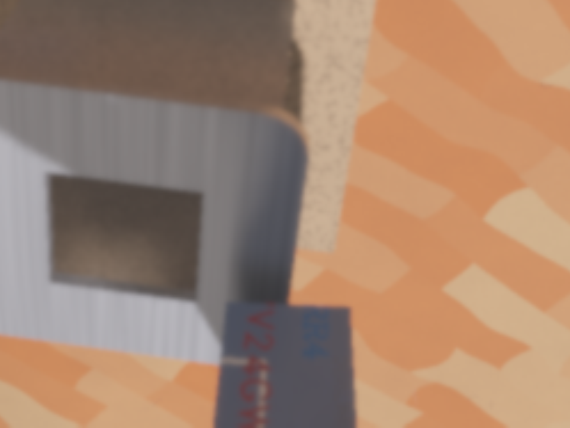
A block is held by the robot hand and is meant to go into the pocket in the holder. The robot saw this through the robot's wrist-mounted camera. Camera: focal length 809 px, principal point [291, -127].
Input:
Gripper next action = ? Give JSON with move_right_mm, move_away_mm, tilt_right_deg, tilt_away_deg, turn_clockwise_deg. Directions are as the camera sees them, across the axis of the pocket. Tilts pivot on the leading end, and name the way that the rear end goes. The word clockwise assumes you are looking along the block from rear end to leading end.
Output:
{"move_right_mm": -21.7, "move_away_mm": -9.5, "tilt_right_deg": -3, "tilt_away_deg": 3, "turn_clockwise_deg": 4}

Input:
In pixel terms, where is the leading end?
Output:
[287, 344]

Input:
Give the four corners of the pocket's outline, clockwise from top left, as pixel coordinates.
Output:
[44, 171], [203, 192], [196, 302], [49, 282]

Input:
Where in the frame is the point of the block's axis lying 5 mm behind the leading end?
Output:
[286, 384]

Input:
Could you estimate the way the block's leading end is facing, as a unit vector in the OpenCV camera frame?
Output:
[0.02, -0.37, 0.93]

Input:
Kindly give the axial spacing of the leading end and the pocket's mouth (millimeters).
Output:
2.3

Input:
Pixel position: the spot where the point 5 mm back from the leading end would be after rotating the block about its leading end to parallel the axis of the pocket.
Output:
[283, 385]

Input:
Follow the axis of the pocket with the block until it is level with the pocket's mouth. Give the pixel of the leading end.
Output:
[288, 327]
